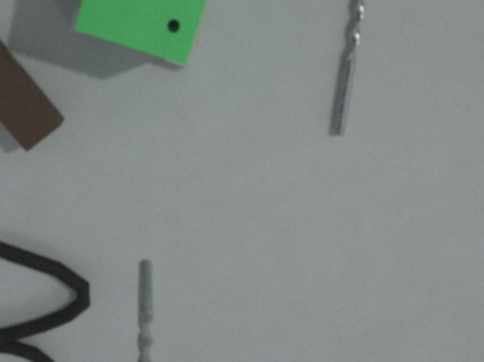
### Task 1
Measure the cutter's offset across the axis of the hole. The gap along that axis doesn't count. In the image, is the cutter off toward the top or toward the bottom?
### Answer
Bottom
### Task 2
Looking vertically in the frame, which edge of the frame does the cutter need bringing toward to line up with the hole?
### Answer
The top edge
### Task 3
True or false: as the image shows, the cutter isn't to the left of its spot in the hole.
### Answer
False
